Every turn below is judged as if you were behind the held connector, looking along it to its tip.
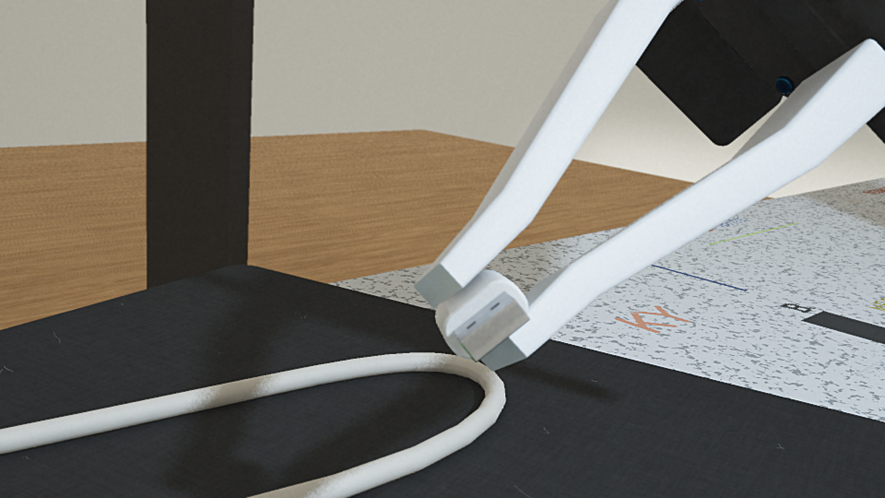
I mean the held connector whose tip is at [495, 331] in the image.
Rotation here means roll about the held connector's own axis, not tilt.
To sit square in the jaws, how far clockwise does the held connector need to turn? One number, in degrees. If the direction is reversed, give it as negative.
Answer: 5
